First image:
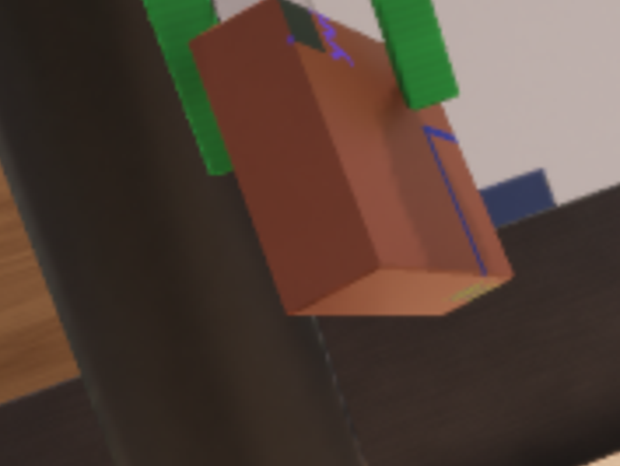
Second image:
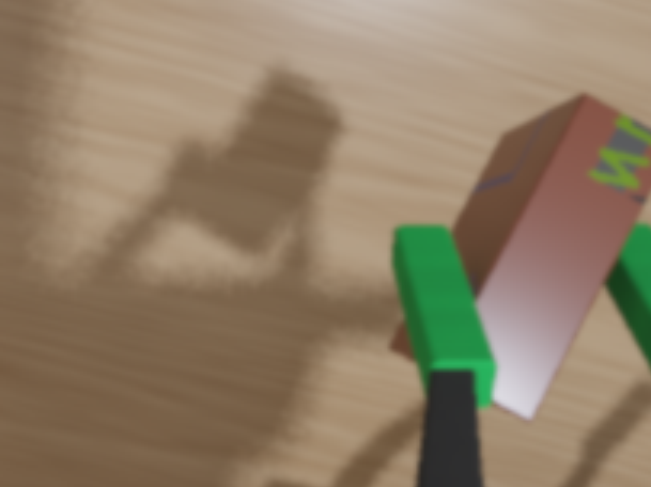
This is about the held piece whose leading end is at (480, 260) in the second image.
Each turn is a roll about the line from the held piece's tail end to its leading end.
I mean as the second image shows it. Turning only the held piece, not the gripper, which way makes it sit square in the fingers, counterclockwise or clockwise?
Counterclockwise
